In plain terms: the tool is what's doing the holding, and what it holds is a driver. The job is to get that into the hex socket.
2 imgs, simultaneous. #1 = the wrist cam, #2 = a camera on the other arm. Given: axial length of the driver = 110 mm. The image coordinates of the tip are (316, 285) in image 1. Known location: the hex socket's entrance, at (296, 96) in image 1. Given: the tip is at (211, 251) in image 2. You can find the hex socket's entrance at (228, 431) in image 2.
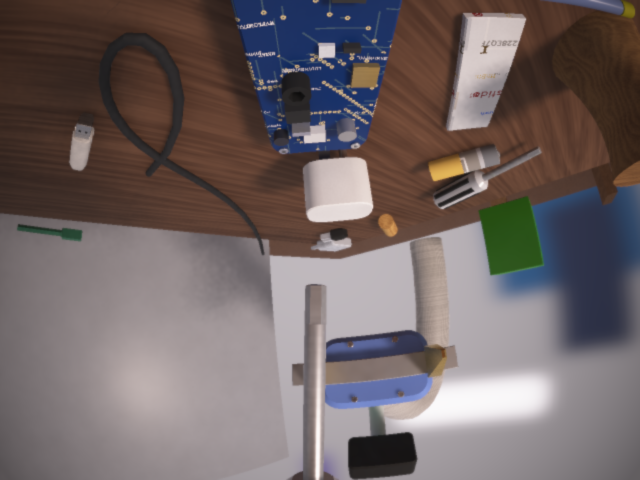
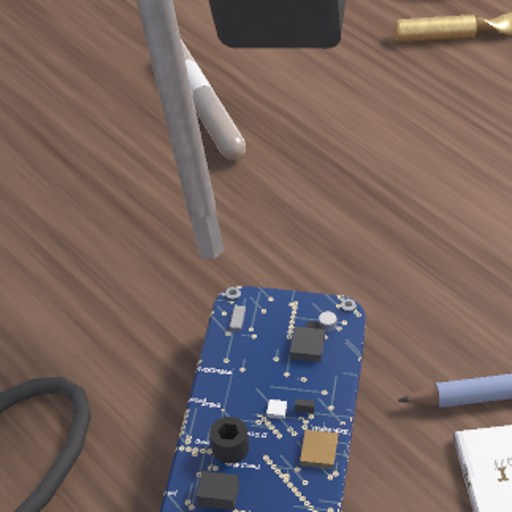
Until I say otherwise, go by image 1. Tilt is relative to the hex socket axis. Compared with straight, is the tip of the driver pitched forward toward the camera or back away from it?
The tip is pitched back away from the camera.

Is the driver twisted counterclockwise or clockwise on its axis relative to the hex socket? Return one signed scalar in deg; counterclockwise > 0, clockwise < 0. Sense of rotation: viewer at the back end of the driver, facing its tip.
-1

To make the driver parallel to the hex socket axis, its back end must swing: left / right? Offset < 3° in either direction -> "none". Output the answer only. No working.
right

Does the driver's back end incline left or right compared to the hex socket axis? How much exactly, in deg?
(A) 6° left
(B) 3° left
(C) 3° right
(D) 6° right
A
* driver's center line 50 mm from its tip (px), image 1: (313, 466)
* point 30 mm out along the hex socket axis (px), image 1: (301, 176)
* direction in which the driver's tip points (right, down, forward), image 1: [0.02, -0.96, 0.28]
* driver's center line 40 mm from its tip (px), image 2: (165, 49)
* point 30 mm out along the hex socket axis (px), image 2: (217, 353)
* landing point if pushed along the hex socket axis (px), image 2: (233, 432)
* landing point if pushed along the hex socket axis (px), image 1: (301, 96)

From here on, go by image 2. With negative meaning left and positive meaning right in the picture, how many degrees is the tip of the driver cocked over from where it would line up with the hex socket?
5°

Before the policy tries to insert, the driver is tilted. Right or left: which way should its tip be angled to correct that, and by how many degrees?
Left, 5 degrees
